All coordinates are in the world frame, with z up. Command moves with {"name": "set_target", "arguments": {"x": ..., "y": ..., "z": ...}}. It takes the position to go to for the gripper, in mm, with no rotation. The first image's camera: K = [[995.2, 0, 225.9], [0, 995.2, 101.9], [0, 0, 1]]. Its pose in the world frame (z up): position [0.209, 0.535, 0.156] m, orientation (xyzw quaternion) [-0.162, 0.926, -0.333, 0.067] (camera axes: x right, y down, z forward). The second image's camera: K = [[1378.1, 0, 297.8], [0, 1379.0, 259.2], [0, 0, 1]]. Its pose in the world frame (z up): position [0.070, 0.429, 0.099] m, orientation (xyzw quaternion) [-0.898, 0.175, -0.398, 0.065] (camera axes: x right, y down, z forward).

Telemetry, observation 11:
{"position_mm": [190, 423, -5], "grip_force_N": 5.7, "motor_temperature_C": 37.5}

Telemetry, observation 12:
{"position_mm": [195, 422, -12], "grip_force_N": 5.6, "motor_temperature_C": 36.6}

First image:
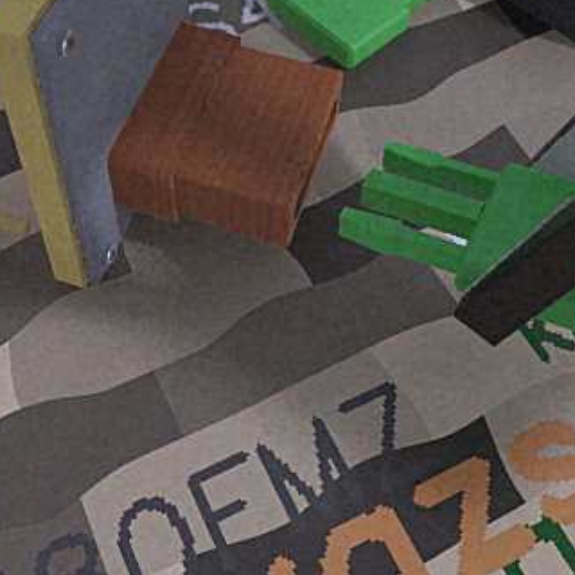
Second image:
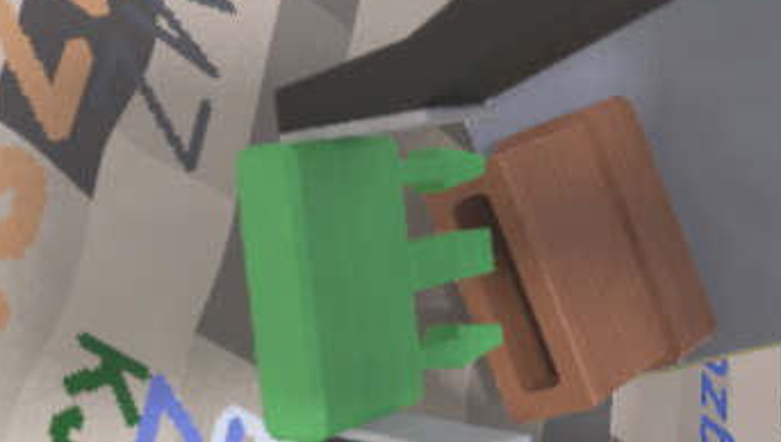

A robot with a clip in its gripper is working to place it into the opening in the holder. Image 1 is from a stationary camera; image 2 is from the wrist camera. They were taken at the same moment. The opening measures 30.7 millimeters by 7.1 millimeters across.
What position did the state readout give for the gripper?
[195, 422, -12]

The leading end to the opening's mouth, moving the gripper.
{"name": "set_target", "arguments": {"x": 207, "y": 413, "z": -19}}
